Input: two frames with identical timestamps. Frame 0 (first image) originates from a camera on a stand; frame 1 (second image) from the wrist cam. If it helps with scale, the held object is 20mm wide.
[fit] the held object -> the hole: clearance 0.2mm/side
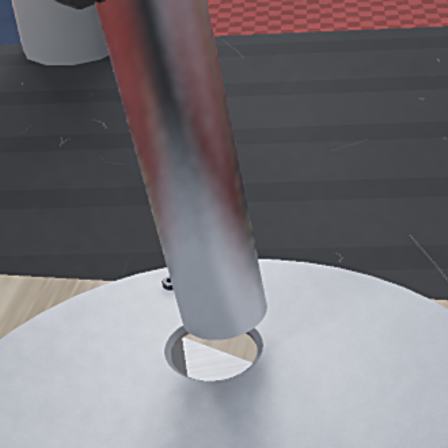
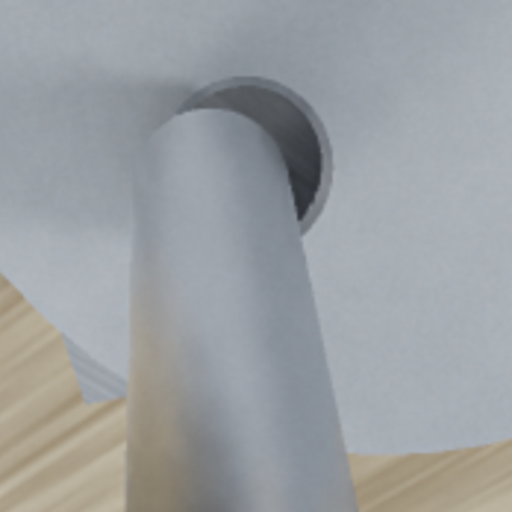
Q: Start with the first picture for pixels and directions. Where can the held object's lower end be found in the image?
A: [224, 312]
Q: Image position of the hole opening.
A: [213, 347]
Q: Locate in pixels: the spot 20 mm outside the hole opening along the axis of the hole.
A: [206, 278]
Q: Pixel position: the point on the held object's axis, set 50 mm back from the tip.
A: [177, 112]
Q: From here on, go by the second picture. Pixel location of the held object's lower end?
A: [210, 189]
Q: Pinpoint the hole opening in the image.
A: [246, 171]
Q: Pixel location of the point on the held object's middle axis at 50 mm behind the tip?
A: [230, 401]
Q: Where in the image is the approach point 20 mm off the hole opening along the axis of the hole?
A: [246, 221]
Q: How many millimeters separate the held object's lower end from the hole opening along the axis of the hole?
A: 7.5 mm
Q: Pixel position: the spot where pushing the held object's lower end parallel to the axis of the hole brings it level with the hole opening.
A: [211, 172]
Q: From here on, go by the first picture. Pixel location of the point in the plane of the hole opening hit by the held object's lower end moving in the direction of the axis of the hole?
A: [226, 337]
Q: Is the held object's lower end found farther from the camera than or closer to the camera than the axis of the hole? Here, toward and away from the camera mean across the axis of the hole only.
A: farther
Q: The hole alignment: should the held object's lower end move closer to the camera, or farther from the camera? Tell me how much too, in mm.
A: closer, 3.0 mm
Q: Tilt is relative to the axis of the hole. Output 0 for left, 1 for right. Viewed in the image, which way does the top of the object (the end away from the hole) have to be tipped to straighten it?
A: 1
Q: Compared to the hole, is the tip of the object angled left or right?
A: Right.
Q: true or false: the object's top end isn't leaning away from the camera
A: false
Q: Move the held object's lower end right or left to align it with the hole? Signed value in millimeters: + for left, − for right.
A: 3.3
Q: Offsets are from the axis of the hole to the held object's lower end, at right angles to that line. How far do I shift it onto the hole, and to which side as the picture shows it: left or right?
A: 3.3 mm to the left
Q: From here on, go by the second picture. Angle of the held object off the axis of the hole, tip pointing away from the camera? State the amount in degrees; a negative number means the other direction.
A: -6
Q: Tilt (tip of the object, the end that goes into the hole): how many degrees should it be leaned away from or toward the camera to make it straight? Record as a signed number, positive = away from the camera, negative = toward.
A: 6°
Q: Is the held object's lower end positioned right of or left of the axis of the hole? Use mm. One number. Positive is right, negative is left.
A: -4.5
